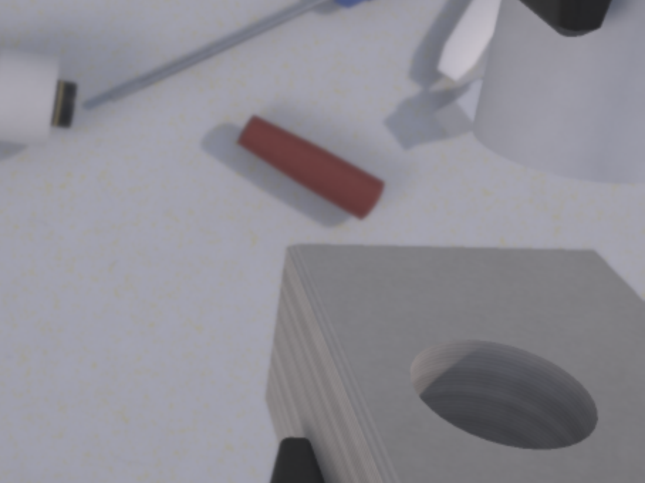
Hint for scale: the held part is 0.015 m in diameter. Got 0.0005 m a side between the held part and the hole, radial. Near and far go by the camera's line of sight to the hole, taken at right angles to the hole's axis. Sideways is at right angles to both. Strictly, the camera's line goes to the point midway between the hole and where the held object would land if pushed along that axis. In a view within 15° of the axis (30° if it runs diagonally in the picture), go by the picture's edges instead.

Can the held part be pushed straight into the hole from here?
Yes. It's lined up and straight, so push it straight in.
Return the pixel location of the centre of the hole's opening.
(501, 390)
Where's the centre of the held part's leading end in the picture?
(571, 143)
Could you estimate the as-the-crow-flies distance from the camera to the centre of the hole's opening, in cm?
9.9 cm
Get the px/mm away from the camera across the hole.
6.1
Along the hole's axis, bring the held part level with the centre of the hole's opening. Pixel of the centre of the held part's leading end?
(503, 391)
